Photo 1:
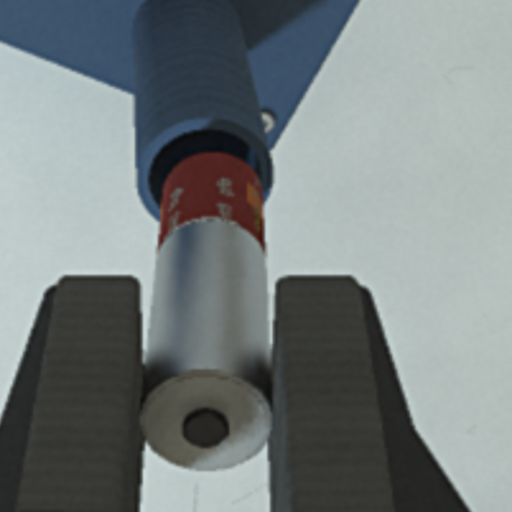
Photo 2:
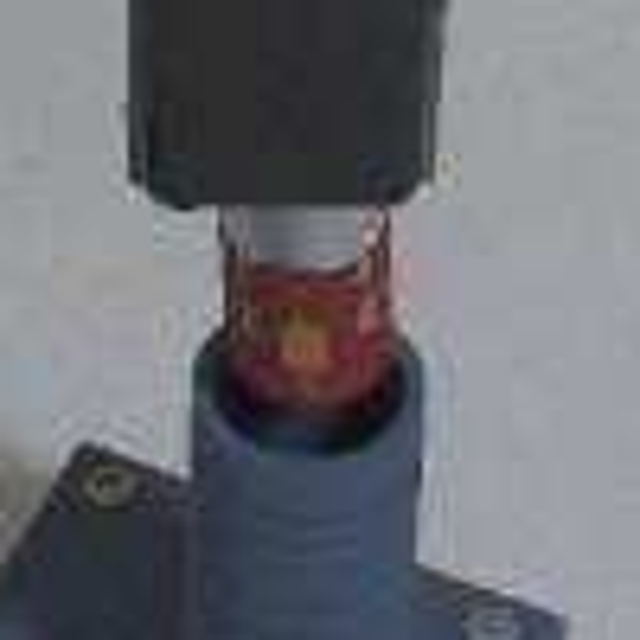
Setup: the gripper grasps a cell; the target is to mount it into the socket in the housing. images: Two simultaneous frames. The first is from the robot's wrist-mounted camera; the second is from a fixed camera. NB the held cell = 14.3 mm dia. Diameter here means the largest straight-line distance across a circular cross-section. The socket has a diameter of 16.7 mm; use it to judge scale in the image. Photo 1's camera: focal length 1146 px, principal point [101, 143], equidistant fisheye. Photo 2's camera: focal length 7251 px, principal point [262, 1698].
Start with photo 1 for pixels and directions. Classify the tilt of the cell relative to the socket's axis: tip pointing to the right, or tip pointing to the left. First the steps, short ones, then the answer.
Tip at [212, 196]
50 mm back along its center line: [205, 424]
If it were straight, that would be at [245, 447]
The difference has a component of 36.1 px to the left
At about 9.41 px/mm, that's 36.1 / 9.41 = 3.8 mm
Its tail end leans asin(3.8 / 50) = 4° that way, so its tip points to the right
Final answer: Right
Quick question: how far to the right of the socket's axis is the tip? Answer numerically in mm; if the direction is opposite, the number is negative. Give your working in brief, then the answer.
Tip at [212, 196], socket at [205, 178]
Gap along the axis ≈ 4.6 mm
Pushed straight in, it lands at [210, 179]
Its miss has a component of 5.3 px to the right
Scale that way ≈ 6.86 px/mm
Offset = 5.3 / 6.86 = 0.8 mm
Final answer: 0.8
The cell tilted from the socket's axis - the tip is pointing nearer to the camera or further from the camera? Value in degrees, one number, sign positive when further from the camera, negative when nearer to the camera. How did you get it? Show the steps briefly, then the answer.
If it were straight, the cell would be seen about 33° from end-on
It's seen about 29° from end-on
Its tail end leans 33 - 29 = 4° nearer to the camera, so its tip points further from the camera
Final answer: 4
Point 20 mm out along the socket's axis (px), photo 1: [215, 259]
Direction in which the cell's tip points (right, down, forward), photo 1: [0.10, -0.44, 0.89]
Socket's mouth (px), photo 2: [308, 384]
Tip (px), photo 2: [311, 340]
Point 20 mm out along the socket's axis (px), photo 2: [316, 221]
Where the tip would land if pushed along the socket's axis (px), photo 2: [309, 377]
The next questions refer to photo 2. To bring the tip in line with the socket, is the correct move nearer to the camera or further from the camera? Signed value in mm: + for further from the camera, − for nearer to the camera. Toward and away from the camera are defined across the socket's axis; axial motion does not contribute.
-0.8
